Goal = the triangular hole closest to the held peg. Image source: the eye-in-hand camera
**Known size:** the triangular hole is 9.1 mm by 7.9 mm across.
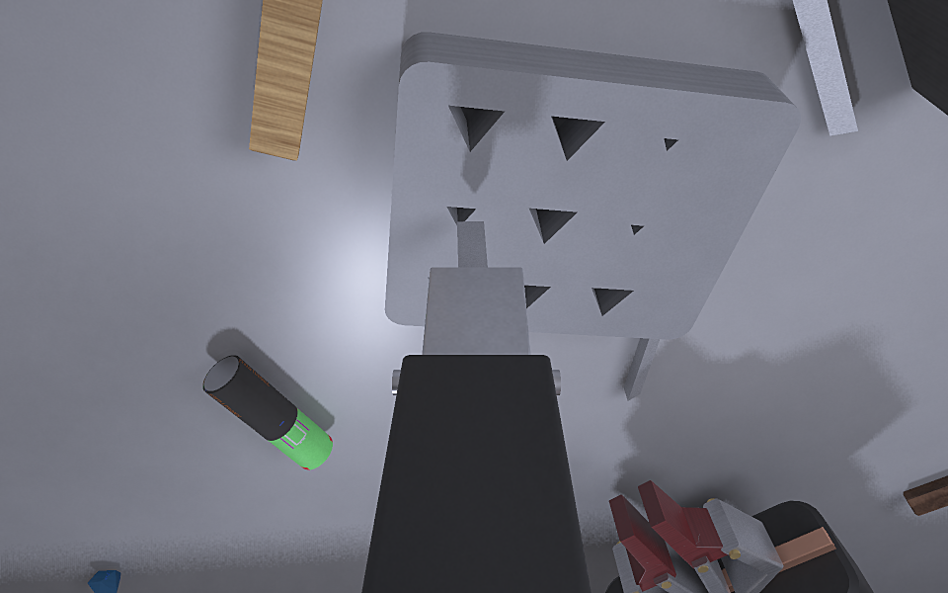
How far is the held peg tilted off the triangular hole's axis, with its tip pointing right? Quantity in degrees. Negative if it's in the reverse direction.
1

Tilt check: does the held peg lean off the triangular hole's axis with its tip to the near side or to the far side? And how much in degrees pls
1 degree to the far side

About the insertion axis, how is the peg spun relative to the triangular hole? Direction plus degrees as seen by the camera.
CCW 8°

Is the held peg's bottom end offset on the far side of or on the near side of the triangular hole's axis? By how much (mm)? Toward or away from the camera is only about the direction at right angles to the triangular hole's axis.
2.4 mm to the near side

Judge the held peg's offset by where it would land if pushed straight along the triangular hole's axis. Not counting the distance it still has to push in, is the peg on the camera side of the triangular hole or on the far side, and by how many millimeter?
On the camera side, 2.4 mm.
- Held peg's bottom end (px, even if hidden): (470, 226)
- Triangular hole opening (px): (460, 214)
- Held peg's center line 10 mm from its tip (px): (471, 247)
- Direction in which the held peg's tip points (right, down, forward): [-0.04, -0.67, 0.74]
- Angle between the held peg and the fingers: 2 degrees

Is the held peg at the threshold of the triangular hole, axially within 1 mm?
No
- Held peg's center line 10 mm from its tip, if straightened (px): (472, 248)
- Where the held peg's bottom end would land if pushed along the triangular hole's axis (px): (468, 207)
